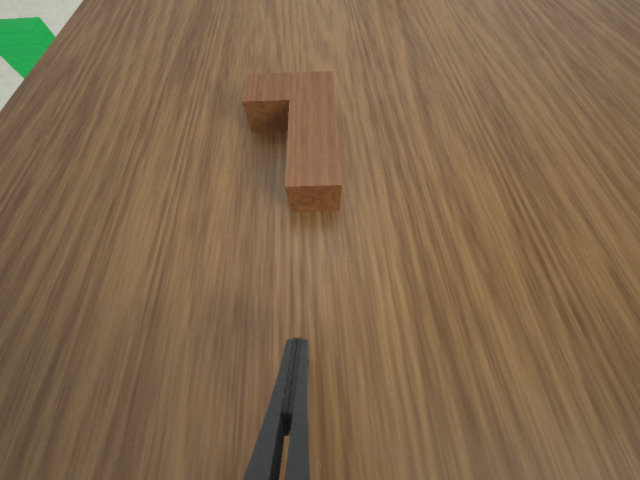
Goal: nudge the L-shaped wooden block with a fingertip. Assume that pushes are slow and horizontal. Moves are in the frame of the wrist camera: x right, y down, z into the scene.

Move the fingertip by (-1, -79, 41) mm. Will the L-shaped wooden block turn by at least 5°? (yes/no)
no

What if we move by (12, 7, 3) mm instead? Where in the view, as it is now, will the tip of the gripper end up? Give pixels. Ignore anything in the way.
(331, 363)
